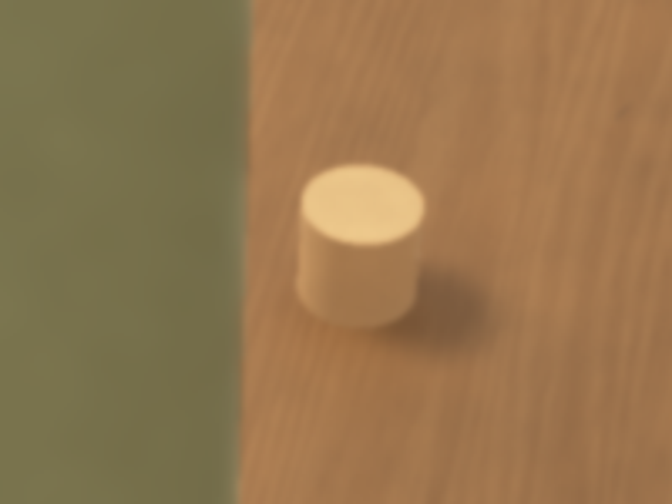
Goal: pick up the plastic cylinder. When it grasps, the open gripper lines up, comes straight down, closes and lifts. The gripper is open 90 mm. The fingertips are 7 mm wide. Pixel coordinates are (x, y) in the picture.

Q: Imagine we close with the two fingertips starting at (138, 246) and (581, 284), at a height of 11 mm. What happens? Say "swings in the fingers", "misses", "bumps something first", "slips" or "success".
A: success
